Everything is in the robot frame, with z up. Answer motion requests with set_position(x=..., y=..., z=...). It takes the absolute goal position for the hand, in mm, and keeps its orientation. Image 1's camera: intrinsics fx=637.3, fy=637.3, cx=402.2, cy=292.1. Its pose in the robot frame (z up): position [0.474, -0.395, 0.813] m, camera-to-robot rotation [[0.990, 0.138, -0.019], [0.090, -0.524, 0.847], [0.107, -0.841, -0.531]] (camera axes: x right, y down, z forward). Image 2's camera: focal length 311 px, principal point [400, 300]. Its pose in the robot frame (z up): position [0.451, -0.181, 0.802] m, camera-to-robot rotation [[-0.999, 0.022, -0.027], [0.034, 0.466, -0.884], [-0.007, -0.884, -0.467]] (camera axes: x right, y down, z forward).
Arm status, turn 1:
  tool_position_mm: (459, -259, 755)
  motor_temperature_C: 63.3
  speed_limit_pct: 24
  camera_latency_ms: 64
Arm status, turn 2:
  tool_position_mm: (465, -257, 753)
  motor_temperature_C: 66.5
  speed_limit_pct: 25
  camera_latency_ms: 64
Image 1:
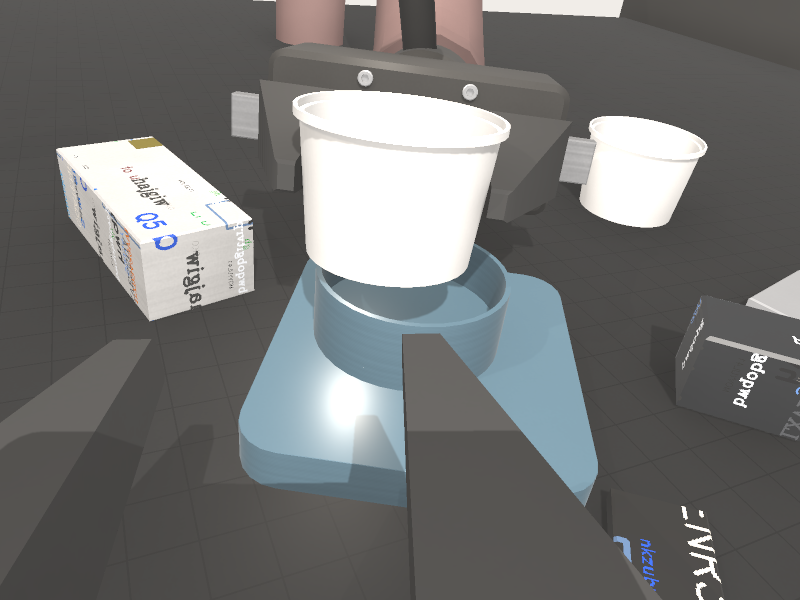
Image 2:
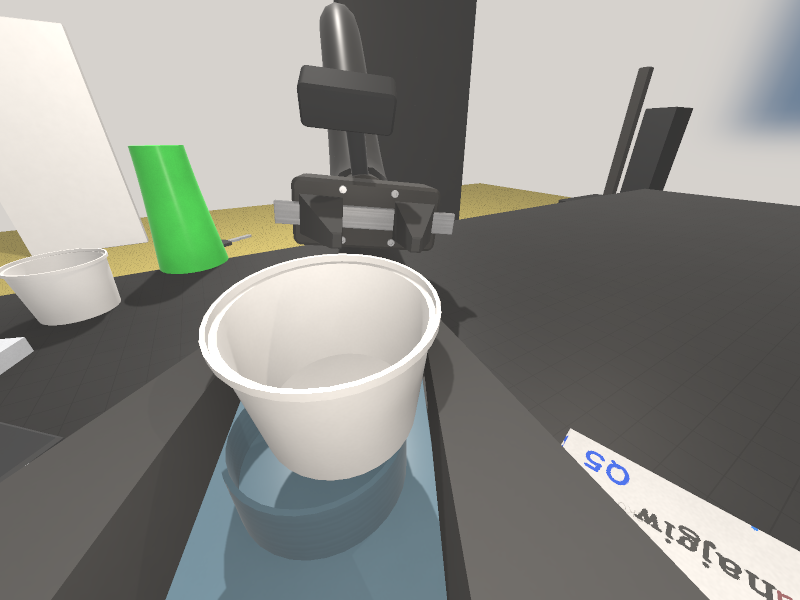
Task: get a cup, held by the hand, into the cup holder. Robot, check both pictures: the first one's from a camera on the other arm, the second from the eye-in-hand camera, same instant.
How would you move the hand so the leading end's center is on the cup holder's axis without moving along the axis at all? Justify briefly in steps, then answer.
Now at (465, -257, 753)
Move by (8, 1, 0)
x: 465 + 8 = 473
y: -257 + 1 = -256
z: 753 + 0 = 753
Final answer: set_position(x=473, y=-256, z=753)

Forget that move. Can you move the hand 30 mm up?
set_position(x=465, y=-257, z=783)

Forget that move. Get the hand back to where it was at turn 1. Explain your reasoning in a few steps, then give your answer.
Now at (465, -257, 753)
Move by (-6, -2, 2)
x: 465 - 6 = 459
y: -257 - 2 = -259
z: 753 + 2 = 755
Final answer: set_position(x=459, y=-259, z=755)
